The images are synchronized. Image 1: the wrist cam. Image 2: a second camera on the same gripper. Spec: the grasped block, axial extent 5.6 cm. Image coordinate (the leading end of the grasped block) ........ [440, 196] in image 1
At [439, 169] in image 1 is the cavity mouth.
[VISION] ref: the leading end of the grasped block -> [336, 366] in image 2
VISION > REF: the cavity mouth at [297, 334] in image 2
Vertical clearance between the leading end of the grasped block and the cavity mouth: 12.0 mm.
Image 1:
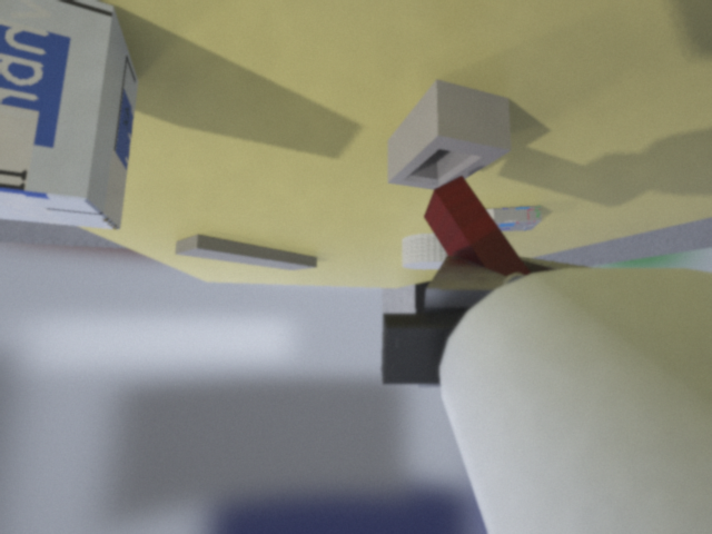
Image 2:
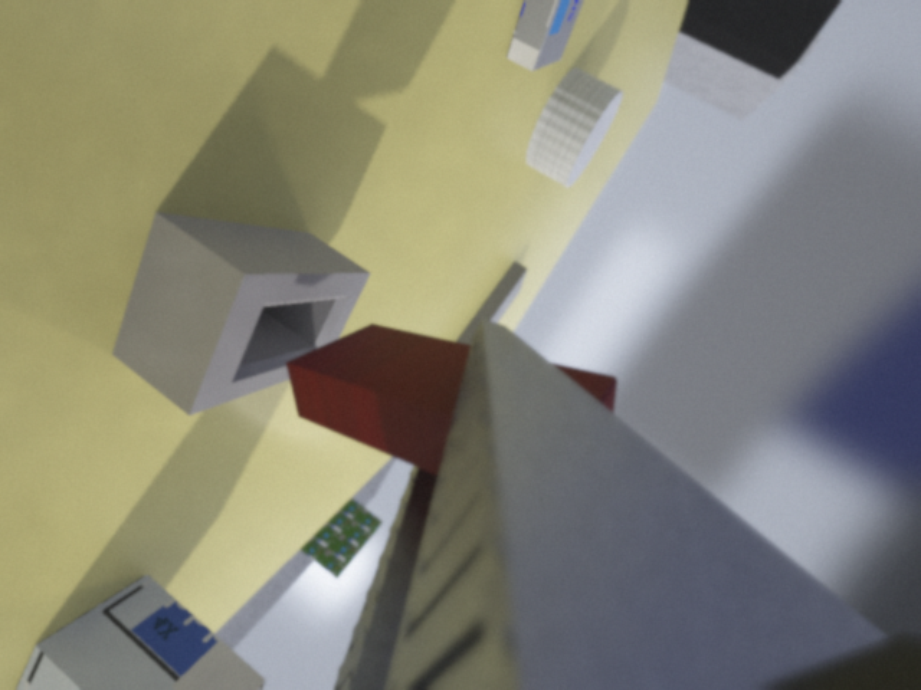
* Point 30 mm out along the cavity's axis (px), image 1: [440, 242]
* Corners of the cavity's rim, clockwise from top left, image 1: [408, 179], [440, 152], [474, 158], [437, 183]
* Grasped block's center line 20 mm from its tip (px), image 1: [468, 238]
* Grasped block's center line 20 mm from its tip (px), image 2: [407, 388]
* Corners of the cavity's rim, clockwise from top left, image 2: [268, 312], [342, 302], [319, 350], [242, 373]
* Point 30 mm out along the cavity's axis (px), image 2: [405, 411]
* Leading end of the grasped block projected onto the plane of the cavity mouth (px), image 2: [293, 336]
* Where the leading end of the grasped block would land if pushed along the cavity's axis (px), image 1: [440, 168]
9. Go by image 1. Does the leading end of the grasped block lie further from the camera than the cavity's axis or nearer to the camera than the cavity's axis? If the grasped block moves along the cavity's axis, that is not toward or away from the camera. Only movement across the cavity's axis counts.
Nearer
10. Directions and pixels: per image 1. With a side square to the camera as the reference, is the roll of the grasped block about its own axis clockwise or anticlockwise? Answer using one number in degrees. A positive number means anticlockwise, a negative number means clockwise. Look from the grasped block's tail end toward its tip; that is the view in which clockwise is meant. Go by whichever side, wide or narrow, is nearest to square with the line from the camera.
-25
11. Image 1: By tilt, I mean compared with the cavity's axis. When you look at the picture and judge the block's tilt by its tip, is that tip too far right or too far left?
The tip is too far left.
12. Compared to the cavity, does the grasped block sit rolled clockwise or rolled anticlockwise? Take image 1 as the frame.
Anticlockwise
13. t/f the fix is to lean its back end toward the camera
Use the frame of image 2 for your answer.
false
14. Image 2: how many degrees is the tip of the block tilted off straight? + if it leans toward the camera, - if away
-27°
